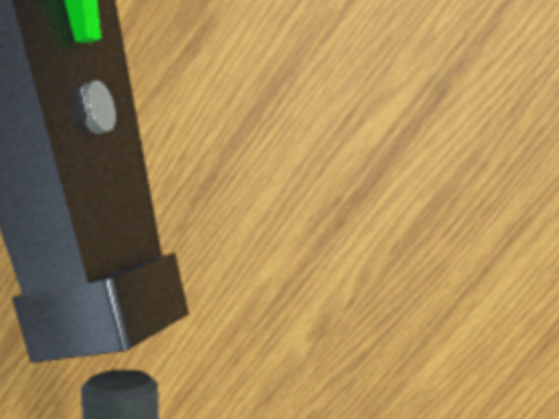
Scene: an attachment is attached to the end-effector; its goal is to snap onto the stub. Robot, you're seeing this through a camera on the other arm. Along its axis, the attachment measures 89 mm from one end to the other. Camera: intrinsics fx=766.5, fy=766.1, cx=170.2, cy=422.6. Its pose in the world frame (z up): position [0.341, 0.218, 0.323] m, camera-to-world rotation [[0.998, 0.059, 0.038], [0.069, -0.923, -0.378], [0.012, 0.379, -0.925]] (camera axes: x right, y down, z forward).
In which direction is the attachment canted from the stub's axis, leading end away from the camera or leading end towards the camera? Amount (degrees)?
1° towards
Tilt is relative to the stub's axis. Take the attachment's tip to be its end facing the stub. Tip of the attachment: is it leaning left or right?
Right.
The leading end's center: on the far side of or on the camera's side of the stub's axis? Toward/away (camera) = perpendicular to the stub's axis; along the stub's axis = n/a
Far side
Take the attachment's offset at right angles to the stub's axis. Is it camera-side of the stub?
No.
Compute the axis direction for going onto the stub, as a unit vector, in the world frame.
[0.10, -0.99, 0.08]
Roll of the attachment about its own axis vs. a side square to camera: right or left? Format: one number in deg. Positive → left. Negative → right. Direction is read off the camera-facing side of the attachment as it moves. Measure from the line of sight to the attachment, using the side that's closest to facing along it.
33
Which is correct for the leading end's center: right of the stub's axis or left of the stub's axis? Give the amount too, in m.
0.0009 m left
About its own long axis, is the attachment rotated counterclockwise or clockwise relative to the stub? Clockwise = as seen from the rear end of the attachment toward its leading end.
Clockwise
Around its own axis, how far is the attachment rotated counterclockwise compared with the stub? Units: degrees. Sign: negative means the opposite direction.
-26
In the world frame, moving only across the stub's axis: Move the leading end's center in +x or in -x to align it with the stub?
+x
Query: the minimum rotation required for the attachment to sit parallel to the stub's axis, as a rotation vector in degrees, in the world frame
[1, -1, -11]
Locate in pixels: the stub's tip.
(119, 379)
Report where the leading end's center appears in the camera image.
(112, 337)
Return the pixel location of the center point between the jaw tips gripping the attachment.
(42, 57)
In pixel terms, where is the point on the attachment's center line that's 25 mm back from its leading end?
(85, 231)
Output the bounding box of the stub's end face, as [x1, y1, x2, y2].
[86, 368, 150, 391]
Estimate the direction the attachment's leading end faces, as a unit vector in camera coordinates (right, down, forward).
[0.23, 0.93, 0.29]
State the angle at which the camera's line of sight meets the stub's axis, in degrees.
76
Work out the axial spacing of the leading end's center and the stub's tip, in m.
0.0069
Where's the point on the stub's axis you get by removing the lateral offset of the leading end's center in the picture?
(117, 349)
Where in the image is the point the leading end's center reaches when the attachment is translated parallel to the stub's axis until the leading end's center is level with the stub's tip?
(114, 366)
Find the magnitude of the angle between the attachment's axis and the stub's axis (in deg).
11
